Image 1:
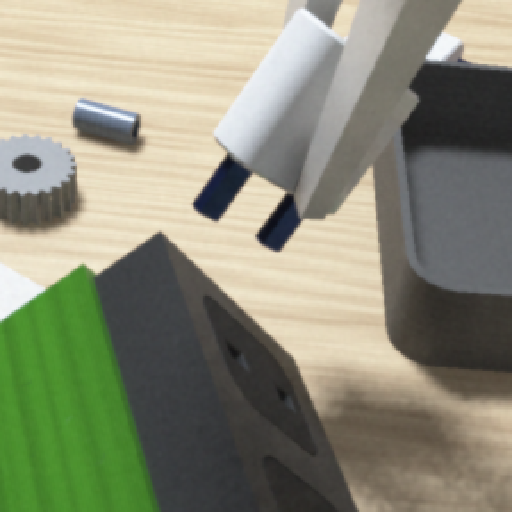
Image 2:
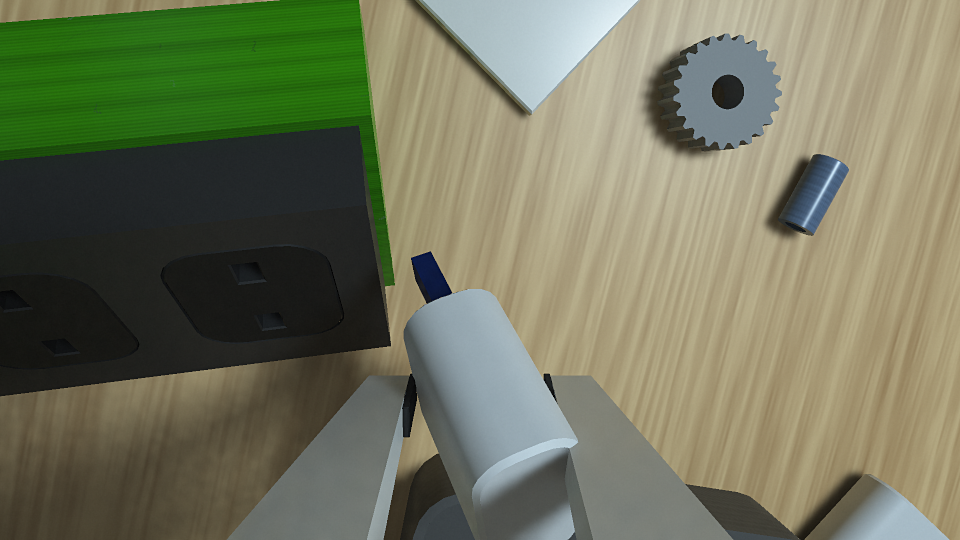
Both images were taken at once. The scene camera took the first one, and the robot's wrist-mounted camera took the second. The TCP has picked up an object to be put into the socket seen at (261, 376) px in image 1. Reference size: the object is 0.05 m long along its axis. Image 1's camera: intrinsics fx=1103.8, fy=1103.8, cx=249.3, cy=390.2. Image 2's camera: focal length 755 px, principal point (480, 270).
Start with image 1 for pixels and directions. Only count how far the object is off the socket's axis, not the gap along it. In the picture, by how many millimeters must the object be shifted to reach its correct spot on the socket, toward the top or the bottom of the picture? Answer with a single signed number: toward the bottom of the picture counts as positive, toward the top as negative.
+31.5 mm
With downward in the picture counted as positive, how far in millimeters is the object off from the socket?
-31.5 mm
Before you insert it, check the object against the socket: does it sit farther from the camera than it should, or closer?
Farther
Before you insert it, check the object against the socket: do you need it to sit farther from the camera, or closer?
Closer
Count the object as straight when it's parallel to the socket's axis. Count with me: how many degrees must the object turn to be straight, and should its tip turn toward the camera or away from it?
2 degrees, toward the camera.
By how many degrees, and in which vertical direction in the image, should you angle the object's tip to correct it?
20° up
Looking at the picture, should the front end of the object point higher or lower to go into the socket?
higher
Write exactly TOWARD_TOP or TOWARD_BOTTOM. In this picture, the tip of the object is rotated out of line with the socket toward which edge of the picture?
TOWARD_BOTTOM
